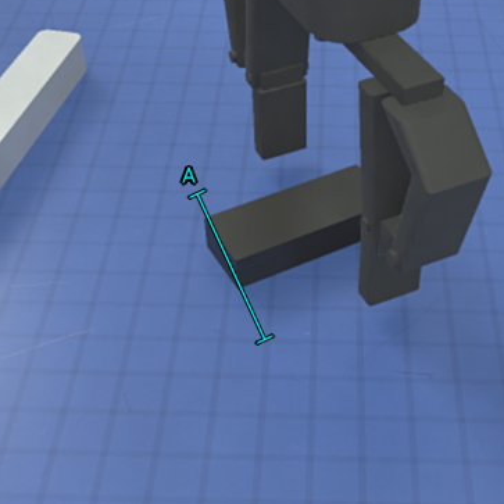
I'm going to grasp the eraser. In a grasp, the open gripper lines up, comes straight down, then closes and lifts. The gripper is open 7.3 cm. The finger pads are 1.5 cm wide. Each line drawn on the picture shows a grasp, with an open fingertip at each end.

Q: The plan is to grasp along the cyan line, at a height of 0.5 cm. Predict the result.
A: It's held firmly, and lifts cleanly.
